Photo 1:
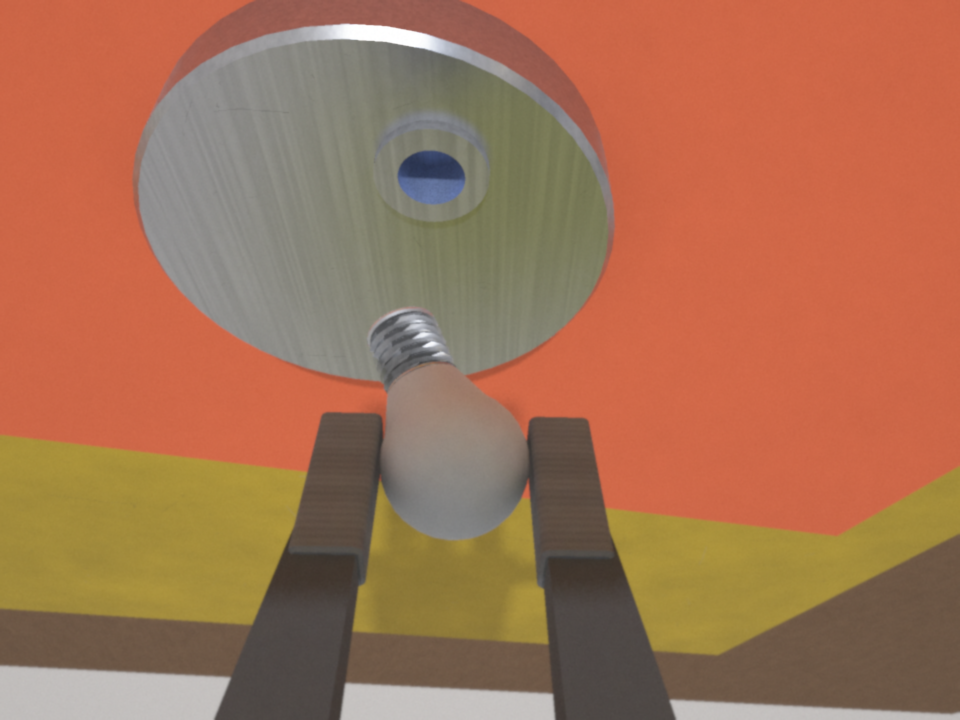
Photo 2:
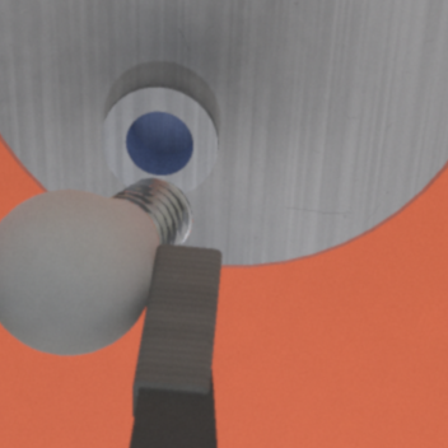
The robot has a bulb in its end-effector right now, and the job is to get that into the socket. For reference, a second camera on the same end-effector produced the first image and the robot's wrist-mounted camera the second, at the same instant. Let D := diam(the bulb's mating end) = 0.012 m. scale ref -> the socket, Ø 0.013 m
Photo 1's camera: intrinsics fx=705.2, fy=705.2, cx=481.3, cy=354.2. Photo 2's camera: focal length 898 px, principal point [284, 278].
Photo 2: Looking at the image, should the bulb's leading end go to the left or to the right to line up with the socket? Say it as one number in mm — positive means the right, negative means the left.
-3.1

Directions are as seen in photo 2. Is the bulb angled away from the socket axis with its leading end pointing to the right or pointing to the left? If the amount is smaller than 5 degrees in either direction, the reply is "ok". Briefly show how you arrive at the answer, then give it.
Leading end at [160, 212]
30 mm back along its center line: [50, 285]
If it were straight, that would be at [135, 311]
The difference has a component of 89.6 px to the left
At about 8.06 px/mm, that's 89.6 / 8.06 = 11.1 mm
Its tail end leans asin(11.1 / 30) = 22° that way, so its leading end points to the right
=> right

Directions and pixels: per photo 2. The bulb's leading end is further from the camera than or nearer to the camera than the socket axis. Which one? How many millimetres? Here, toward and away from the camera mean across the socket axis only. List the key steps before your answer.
Photo 2: leading end at [160, 212], socket at [159, 144]
Photo 1: leading end at [400, 328], socket at [431, 178]
Let g be the gap along the axis, d the offset away from photo 2's camera, and s the offset to the right in photo 2
s ≈ 3.1 mm
In photo 2 it looks 10.1 mm out along the axis: 0.36 g + 0.93 d - 0.02 s = 10.1
In photo 1 it looks 24.2 mm out along the axis: 0.64 g - 0.77 d - 0.1 s = 24.2
Solving: g = 35.1 mm, d = -2.7 mm
=> nearer, 2.7 mm

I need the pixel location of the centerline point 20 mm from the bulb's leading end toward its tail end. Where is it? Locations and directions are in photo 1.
[441, 431]

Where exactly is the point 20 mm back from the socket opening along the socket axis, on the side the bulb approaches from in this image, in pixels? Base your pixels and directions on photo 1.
[426, 253]

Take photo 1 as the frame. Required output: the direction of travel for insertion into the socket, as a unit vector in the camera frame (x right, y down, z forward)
[0.00, -0.80, 0.60]

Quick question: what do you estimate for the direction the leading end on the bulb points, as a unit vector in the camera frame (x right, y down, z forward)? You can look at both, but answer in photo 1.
[-0.37, -0.78, 0.50]

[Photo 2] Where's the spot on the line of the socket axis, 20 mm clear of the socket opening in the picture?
[147, 184]

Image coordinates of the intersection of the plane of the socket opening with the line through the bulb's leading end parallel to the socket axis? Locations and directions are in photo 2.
[179, 135]

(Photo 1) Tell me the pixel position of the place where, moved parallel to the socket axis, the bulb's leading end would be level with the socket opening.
[413, 186]
